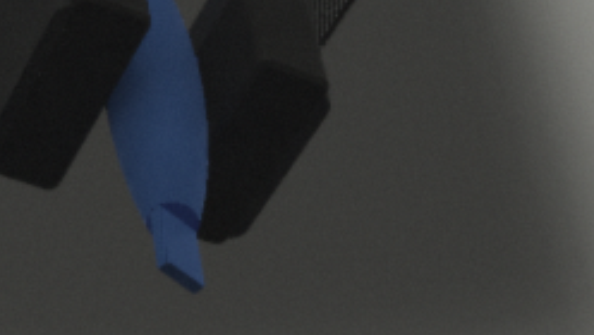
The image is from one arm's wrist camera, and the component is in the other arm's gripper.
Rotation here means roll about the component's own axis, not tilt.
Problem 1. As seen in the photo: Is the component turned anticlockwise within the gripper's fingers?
no
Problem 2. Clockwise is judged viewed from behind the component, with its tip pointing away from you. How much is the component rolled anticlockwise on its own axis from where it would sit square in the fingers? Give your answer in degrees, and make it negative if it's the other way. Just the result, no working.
18
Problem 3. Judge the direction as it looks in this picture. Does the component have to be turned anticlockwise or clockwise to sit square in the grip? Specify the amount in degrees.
anticlockwise, 18°
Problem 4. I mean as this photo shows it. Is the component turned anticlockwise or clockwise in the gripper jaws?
clockwise
